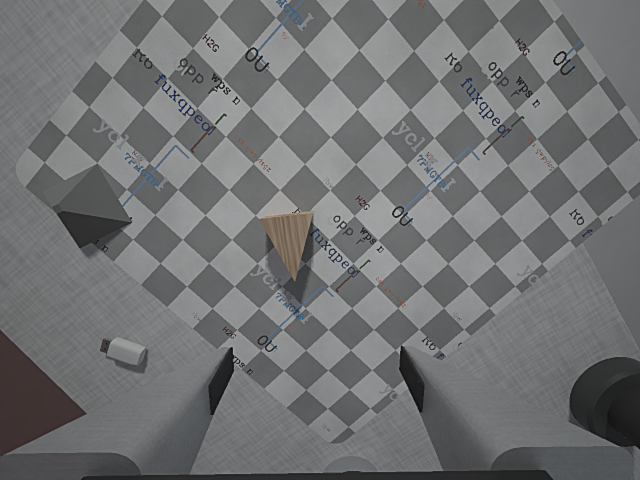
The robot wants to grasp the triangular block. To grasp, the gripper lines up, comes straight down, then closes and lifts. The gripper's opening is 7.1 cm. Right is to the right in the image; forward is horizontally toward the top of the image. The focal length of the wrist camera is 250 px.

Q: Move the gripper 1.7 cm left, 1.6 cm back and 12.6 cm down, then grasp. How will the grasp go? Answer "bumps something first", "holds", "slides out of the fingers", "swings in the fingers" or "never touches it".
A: never touches it

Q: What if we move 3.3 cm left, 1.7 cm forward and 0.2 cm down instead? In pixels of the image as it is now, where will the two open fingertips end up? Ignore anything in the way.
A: (153, 320) and (322, 319)

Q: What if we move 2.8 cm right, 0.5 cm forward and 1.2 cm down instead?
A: (302, 332) and (451, 331)

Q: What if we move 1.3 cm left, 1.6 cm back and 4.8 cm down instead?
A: (240, 332) and (353, 331)

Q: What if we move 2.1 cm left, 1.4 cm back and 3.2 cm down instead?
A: (216, 344) and (342, 343)

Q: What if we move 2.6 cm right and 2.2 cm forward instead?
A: (293, 309) and (464, 308)

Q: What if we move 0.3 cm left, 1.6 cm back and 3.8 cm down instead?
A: (251, 341) and (372, 340)

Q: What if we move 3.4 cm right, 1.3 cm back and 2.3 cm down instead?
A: (314, 352) and (448, 351)

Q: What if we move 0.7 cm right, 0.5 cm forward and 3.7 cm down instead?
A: (266, 308) and (390, 307)
